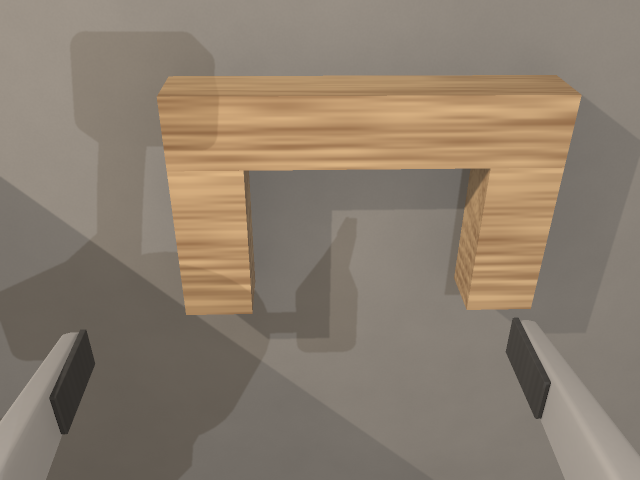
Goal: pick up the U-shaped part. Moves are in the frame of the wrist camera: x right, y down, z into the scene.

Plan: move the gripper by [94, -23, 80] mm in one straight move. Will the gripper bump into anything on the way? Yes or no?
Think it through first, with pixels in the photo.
Path of the gripper's tip: [302, 340] to [590, 230]
Height above the table: 125 mm to 49 mm
Nothing is in the way.
Answer: No
